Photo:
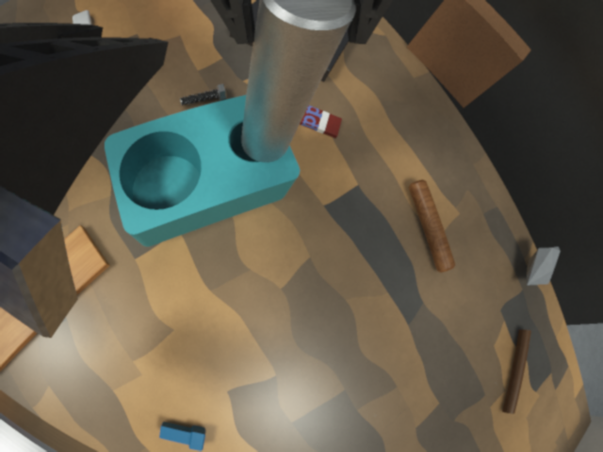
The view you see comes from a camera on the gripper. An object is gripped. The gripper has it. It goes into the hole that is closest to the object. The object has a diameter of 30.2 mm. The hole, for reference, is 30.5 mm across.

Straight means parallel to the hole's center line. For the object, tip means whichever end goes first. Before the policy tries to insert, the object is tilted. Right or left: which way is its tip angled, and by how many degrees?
Right, 2 degrees
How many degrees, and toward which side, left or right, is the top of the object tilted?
2 degrees, left
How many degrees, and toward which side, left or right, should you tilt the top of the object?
2 degrees, right
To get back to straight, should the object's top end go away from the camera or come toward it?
Away
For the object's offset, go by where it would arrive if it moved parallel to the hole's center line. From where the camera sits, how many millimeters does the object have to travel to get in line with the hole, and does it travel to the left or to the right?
7.6 mm, to the left
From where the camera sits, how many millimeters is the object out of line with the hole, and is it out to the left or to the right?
7.6 mm, to the right
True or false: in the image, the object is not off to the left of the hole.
True
